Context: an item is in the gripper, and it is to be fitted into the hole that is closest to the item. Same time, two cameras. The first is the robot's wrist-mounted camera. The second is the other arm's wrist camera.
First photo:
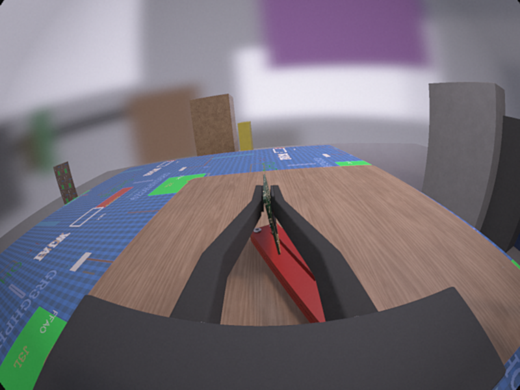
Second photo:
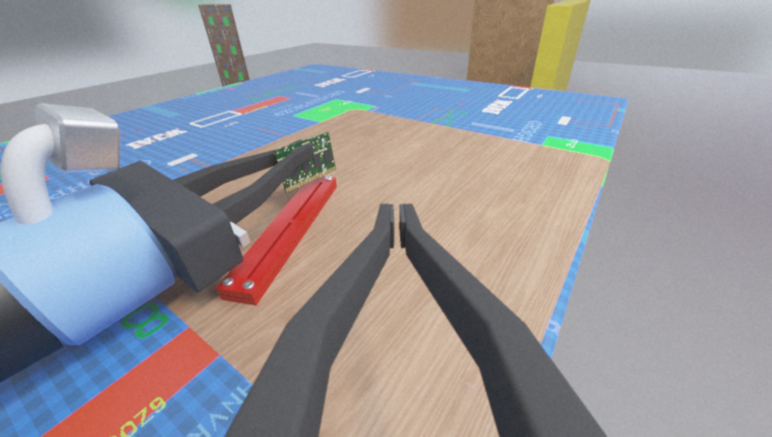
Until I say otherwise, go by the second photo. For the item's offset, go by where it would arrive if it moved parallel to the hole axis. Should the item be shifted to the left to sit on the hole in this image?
Yes
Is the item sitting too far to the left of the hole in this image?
No
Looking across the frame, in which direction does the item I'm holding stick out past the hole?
To the right.
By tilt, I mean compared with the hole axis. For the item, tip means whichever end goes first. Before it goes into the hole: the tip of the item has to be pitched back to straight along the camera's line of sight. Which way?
Away from the lens
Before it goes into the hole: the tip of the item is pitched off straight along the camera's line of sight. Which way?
Toward the lens
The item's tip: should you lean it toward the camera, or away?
away
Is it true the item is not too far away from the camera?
No
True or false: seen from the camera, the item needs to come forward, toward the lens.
True
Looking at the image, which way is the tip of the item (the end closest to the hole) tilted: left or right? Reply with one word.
right
